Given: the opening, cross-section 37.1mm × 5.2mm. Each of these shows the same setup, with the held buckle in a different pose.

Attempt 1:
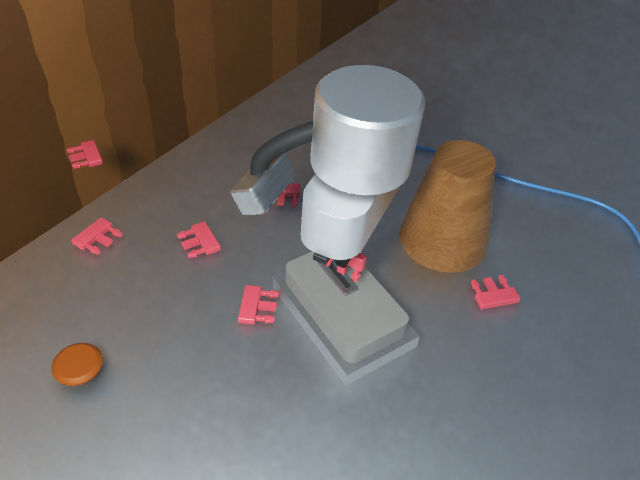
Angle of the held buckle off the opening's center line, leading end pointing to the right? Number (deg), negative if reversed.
-1.2

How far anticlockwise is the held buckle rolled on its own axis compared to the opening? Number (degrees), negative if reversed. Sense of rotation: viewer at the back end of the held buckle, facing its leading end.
21.8

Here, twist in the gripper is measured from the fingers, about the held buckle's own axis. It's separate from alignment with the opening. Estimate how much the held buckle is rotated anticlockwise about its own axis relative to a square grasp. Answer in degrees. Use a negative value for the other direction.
-10.1
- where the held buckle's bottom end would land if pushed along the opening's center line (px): (341, 277)

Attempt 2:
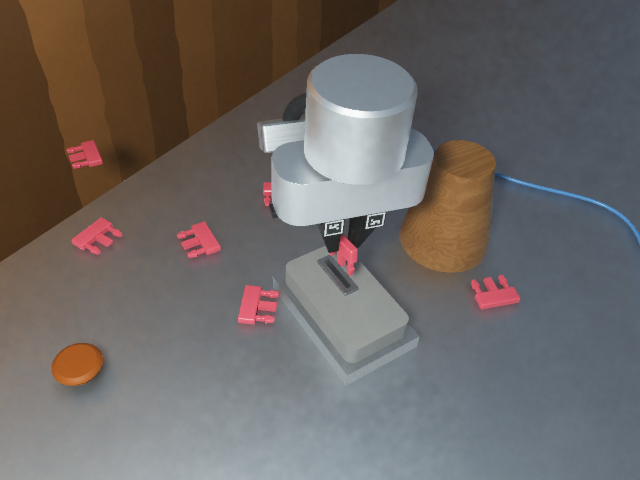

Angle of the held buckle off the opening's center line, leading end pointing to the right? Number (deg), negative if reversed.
4.4

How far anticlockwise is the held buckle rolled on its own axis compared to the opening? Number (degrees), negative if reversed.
-0.6

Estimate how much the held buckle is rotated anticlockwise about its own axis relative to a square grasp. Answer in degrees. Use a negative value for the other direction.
14.9
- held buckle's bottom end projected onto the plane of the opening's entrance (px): (340, 273)

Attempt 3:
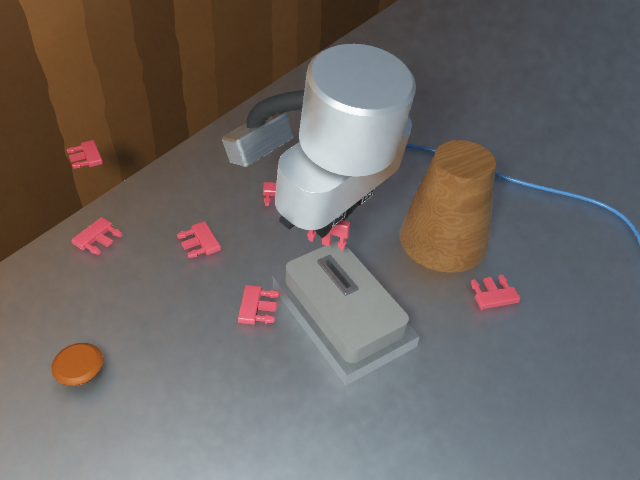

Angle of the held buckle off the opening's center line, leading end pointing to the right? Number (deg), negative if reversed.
2.2

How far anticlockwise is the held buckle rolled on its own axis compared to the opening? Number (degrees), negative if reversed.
35.6

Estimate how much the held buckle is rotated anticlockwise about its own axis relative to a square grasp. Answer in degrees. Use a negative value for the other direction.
20.7
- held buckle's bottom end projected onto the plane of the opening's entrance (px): (325, 256)

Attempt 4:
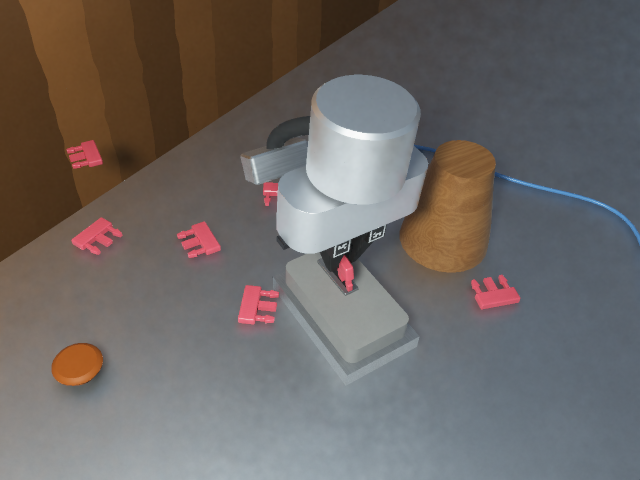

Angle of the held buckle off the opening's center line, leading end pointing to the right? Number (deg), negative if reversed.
8.8

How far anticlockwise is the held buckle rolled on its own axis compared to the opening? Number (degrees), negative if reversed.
-9.0

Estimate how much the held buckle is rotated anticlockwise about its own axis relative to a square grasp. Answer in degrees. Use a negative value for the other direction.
-9.5
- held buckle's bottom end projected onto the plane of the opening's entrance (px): (342, 279)

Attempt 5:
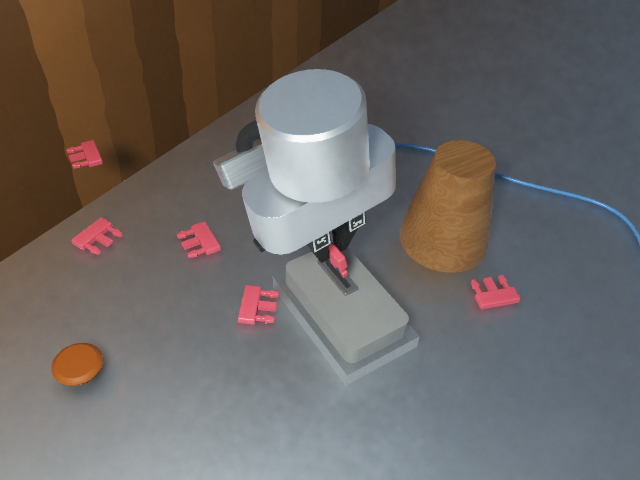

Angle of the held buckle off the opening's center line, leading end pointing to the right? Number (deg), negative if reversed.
13.4

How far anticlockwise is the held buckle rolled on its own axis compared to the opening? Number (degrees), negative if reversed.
0.0

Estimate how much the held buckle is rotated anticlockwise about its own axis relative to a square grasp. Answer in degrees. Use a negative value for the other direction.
0.0
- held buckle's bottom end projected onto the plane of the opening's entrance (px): (334, 270)

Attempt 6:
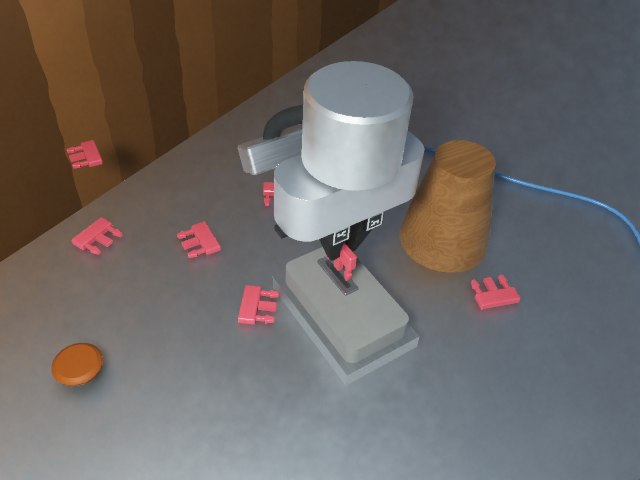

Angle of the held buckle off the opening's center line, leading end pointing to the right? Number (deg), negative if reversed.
0.0

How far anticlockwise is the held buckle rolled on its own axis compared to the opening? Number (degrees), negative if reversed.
0.0

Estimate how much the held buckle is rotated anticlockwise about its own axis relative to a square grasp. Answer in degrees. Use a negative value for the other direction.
0.0
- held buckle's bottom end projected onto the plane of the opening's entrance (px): (337, 273)

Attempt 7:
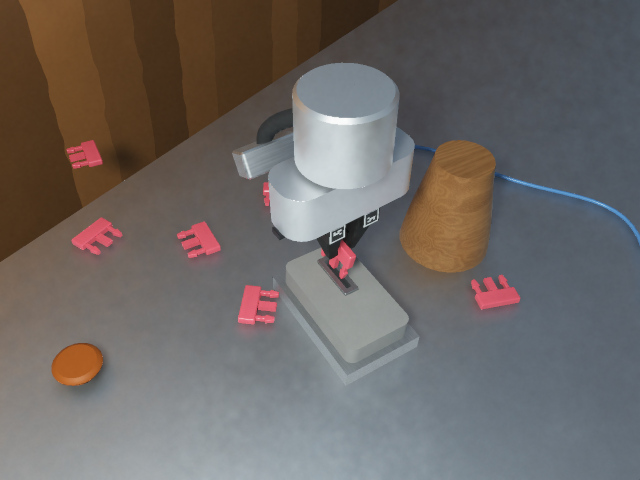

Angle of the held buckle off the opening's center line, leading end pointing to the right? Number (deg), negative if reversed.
-7.9

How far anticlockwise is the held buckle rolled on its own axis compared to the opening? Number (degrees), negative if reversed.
1.8

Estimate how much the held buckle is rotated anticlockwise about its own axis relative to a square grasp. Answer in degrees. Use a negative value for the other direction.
-0.4
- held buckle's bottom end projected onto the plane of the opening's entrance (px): (332, 267)

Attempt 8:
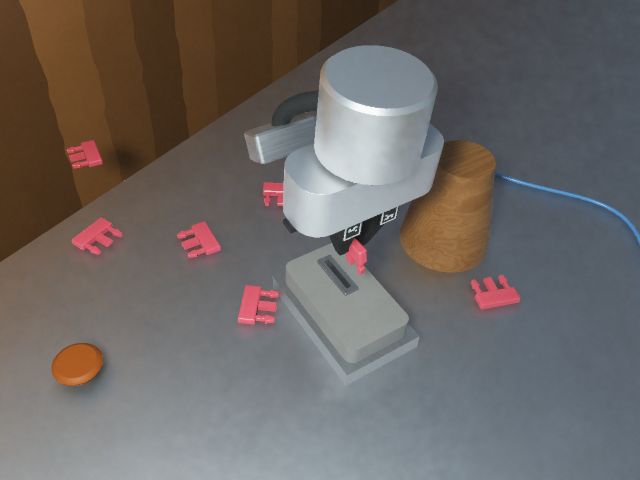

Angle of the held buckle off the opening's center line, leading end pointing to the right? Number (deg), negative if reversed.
7.6

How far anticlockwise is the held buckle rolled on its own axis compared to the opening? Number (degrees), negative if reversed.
0.0

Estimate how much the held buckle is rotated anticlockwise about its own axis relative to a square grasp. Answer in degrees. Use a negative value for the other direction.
-0.2
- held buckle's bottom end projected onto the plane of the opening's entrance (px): (348, 285)
